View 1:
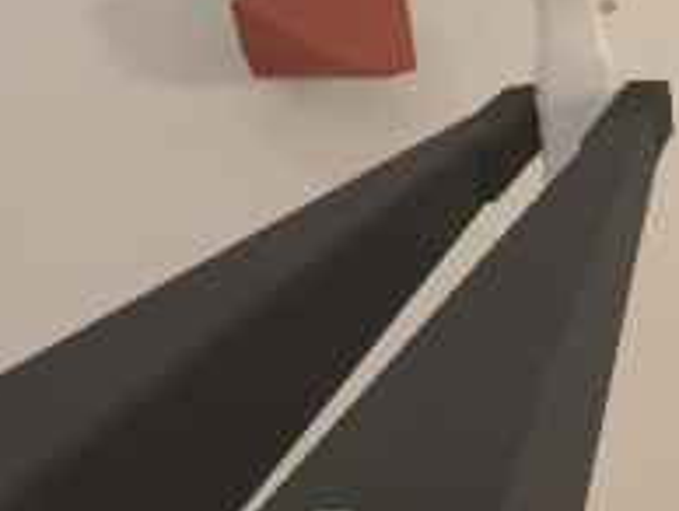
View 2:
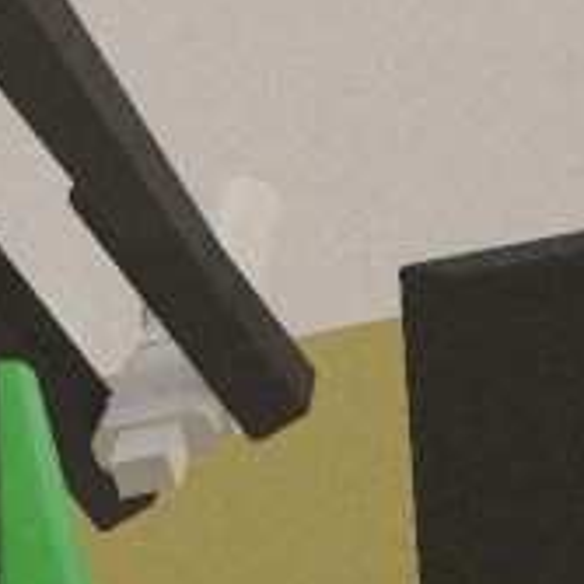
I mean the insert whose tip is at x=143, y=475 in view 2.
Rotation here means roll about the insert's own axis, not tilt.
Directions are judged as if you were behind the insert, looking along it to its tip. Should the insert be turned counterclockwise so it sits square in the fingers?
No
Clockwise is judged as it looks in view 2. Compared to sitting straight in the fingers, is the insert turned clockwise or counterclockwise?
Clockwise
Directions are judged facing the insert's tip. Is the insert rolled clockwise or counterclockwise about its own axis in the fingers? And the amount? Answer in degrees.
19° clockwise
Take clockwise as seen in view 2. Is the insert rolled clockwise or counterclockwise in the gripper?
Clockwise
